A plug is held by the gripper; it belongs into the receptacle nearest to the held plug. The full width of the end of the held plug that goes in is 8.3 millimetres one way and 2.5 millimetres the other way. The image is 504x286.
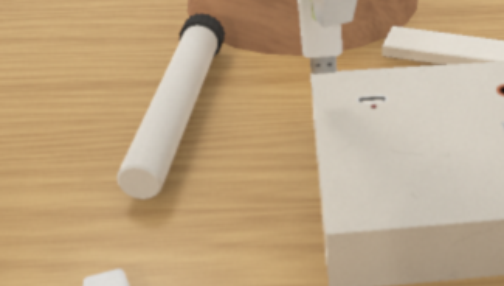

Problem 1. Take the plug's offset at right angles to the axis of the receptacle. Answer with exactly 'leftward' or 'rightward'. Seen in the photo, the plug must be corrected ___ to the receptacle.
rightward
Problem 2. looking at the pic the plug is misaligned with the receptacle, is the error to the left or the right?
to the left
